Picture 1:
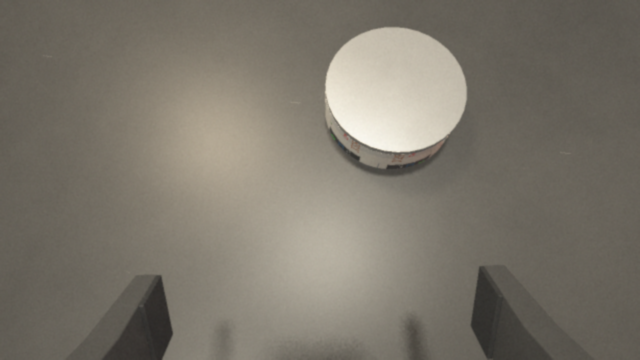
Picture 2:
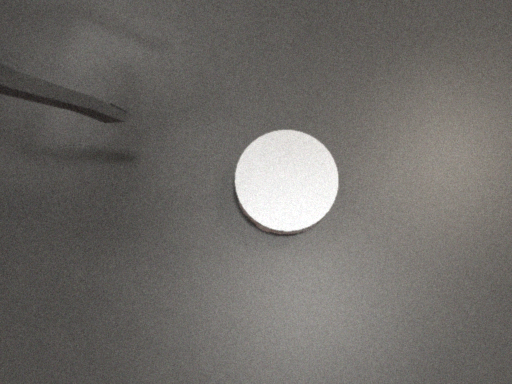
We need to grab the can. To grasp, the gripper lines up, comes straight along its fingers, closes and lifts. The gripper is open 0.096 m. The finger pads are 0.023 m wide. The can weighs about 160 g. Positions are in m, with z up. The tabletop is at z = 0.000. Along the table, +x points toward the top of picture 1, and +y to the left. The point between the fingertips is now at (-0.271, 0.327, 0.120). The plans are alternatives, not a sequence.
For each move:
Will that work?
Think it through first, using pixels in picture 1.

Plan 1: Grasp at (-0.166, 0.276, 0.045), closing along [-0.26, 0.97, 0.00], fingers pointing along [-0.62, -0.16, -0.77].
Open fingertips: (329, 130) and (491, 91)
Their height above the table: 0.045 m
Way in: clear.
Between the pads: nothing. They close 0.003 m short of it.
Answer: No

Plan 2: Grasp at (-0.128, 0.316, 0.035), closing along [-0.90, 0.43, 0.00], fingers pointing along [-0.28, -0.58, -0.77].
Open fingertips: (305, 125) and (370, 3)
Their height above the table: 0.035 m
Way in: clear.
The fingers overlap it by 0.003 m from their tips.
They meet a corner or a slope.
That's too steep for friction to hold.
Answer: No

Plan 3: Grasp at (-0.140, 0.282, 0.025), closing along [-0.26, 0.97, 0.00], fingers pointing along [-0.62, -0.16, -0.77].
Open fingertips: (319, 105) and (464, 70)
Their height above the table: 0.025 m
Way in: clear.
The fingers overlap it by 0.023 m from their tips.
Width at the pads: 0.084 m
Once gripped, the pads press on it head-on.
Weight: about 160 g
Center of mass: (391, 100)
The pads can hold that.
Answer: Yes

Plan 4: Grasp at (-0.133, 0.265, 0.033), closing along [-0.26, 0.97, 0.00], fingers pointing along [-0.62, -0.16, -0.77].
Open fingertips: (347, 88) and (494, 53)
Their height above the table: 0.033 m
Way in: a finger hits the can at (329, 66).
Answer: No

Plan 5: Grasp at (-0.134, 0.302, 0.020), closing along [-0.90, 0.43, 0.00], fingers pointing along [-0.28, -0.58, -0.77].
Open fingertips: (327, 145) and (388, 26)
Their height above the table: 0.020 m
Way in: clear.
The fingers overlap it by 0.023 m from their tips.
Width at the pads: 0.078 m
Once gripped, the pads press on it about 20° from head-on.
Weight: about 160 g
Center of mass: (391, 100)
The pads can hold that.
Answer: Yes

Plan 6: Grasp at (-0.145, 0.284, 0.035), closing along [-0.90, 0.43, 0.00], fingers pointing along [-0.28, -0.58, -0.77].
Open fingertips: (359, 152) and (421, 25)
Their height above the table: 0.035 m
Way in: clear.
The fingers overlap it by 0.010 m from their tips.
Width at the pads: 0.084 m
Once gripped, the pads press on it head-on.
Weight: about 160 g
Center of mass: (391, 100)
The pads can hold that.
Answer: Yes
